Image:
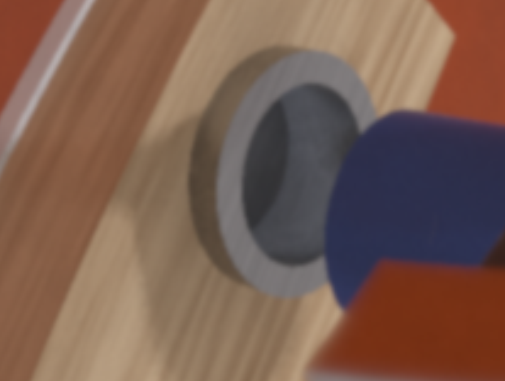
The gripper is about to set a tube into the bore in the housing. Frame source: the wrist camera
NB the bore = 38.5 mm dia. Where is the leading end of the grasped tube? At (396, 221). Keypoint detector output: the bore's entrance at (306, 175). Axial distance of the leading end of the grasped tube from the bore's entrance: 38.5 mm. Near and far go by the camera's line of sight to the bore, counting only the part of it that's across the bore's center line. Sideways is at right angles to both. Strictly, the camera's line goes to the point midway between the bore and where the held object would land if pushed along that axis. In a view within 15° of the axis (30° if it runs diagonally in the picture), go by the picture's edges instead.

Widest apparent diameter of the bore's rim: 185 px
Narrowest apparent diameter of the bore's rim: 119 px
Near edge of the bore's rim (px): (245, 157)
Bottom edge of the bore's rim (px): (287, 266)
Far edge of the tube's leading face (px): (454, 233)
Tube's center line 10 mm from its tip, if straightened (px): (448, 233)
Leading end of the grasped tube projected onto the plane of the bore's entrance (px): (229, 175)
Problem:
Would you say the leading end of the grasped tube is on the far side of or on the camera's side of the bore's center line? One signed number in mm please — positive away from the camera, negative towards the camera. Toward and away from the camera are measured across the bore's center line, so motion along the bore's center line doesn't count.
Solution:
-22.2
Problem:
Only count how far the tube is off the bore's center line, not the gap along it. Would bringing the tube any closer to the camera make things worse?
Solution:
Yes
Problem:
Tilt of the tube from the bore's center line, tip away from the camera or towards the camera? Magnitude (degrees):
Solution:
0.0 degrees
